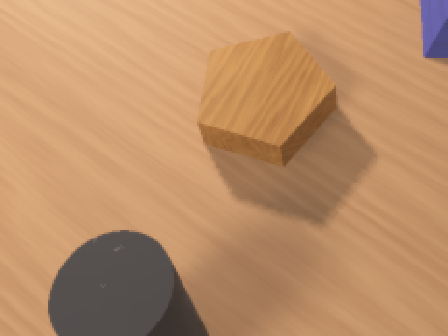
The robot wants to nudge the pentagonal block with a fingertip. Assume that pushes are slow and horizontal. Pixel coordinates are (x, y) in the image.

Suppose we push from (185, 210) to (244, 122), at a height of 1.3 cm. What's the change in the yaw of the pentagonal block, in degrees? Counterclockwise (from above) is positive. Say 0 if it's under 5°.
0
